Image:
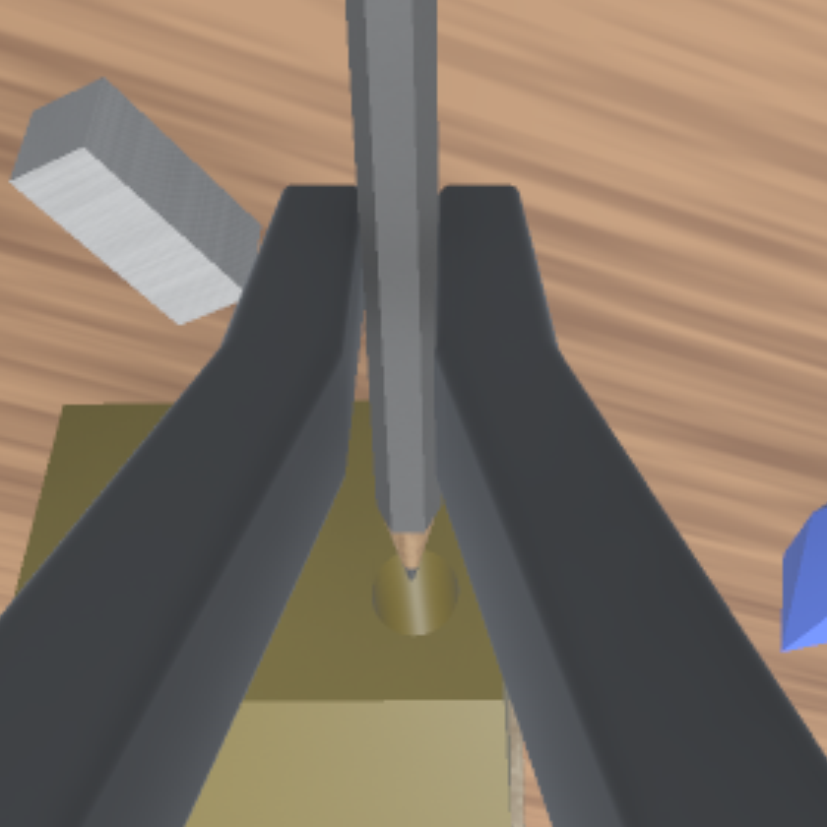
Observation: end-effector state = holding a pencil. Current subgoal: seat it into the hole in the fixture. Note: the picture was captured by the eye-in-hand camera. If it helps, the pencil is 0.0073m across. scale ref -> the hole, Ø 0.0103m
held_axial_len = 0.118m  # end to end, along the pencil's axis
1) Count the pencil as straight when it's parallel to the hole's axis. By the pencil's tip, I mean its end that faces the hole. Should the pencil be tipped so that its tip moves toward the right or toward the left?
Its tip should move toward the right.
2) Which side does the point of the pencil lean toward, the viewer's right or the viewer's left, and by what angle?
The viewer's left, 3°
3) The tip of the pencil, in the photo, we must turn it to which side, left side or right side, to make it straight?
right
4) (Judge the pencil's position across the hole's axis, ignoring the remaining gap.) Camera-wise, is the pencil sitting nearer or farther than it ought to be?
farther
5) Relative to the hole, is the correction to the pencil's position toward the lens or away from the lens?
Toward the lens
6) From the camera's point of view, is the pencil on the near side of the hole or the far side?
The far side.
